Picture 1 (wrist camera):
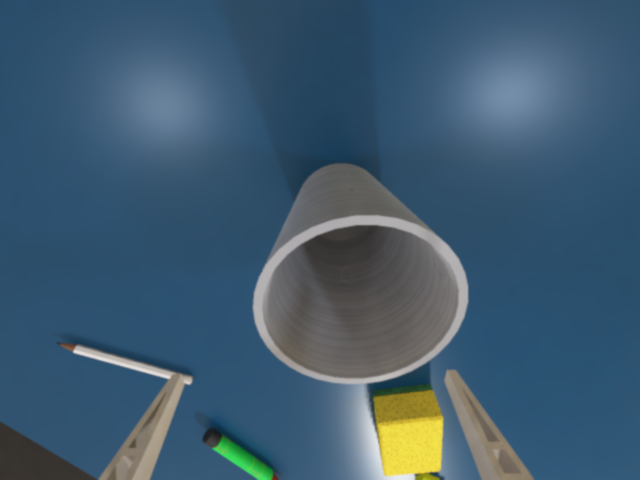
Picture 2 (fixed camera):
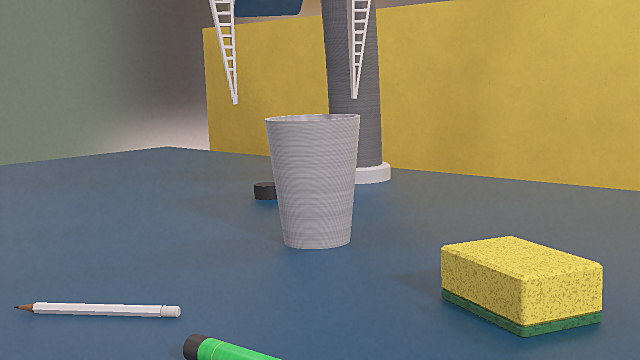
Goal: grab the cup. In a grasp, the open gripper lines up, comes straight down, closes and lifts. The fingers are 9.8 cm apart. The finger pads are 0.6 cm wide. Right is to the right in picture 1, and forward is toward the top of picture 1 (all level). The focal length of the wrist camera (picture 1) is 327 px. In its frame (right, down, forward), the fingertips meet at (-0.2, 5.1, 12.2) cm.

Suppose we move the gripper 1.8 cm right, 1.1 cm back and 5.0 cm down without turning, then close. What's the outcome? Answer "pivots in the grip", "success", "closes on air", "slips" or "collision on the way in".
slips

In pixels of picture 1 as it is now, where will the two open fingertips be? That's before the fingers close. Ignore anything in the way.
(256, 311) and (442, 309)
